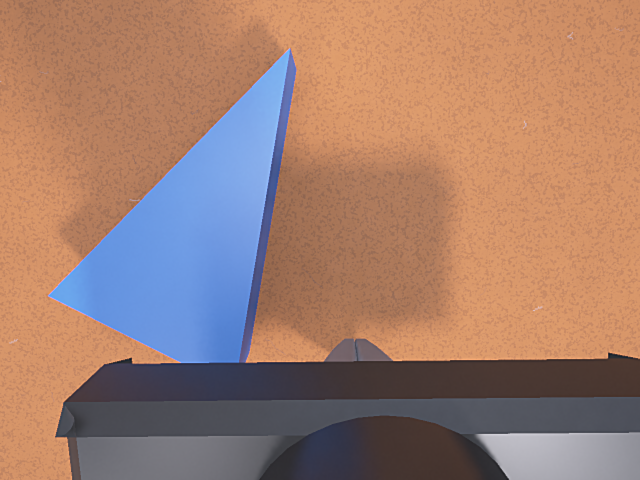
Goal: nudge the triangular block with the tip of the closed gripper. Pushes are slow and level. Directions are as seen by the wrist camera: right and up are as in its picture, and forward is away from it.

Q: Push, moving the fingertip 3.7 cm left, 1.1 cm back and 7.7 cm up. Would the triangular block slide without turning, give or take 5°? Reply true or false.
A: false
